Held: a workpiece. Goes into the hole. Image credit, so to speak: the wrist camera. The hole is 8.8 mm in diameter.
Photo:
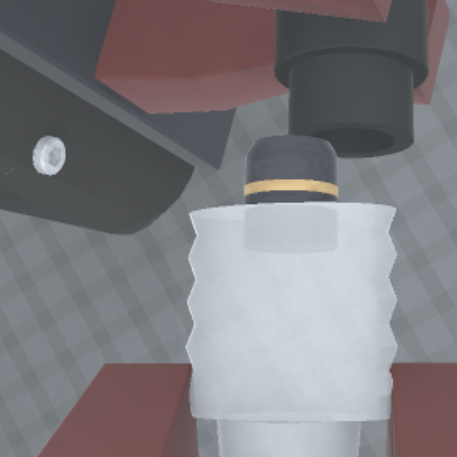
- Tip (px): (291, 144)
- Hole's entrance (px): (350, 141)
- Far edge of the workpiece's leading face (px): (292, 153)
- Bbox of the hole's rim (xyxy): [305, 128, 396, 153]
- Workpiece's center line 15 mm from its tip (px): (290, 327)
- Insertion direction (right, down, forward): [0.01, -0.98, 0.21]
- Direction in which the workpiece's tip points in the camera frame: [0.00, -0.99, 0.16]
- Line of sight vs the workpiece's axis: 76.7 degrees
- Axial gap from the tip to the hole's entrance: 3.6 mm
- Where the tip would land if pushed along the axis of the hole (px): (292, 103)
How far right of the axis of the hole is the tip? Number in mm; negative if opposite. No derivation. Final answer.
-5.3
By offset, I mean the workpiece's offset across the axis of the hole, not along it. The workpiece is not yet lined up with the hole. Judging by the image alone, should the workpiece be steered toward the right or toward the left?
Toward the right
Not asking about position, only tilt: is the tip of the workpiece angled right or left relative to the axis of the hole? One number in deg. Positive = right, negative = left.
-0.6
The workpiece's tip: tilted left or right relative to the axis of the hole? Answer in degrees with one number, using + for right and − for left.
-0.6
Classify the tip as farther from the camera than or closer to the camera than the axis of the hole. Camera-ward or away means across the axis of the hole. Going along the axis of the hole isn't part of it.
Closer
